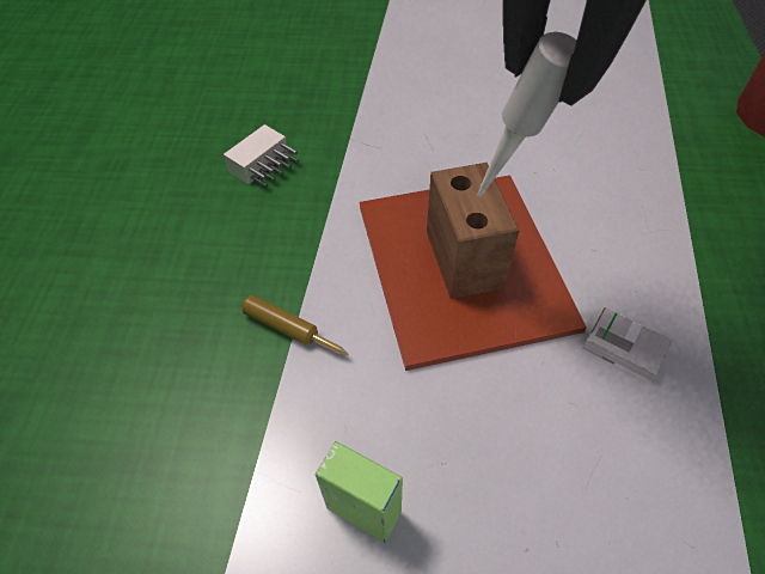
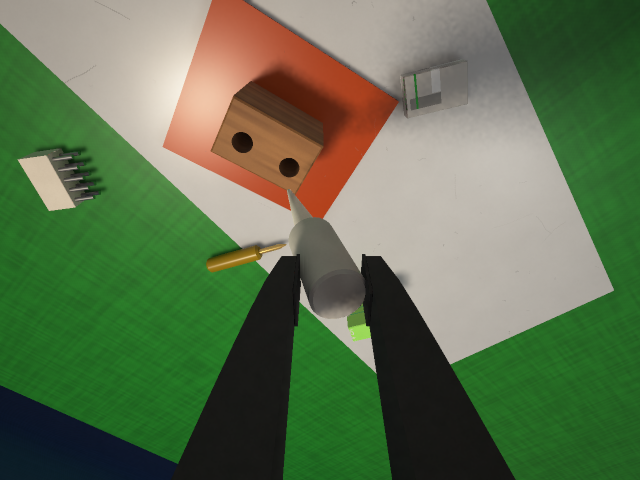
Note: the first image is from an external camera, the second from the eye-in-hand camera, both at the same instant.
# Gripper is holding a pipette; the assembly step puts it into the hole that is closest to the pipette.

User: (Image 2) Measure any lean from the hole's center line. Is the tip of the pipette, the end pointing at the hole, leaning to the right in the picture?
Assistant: No
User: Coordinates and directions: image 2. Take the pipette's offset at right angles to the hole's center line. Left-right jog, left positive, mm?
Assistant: 2.4 mm
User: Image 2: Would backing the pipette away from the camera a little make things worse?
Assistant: Yes
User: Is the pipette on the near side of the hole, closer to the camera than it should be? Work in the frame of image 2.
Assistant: No
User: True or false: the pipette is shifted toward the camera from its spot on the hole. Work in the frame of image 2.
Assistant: False
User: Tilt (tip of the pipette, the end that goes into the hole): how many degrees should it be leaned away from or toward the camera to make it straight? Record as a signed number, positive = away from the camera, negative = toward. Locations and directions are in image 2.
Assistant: -7°
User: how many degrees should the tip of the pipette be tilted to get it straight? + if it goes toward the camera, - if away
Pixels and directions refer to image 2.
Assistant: +7°
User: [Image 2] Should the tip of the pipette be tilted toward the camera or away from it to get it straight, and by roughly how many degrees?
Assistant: Toward the camera, 7°
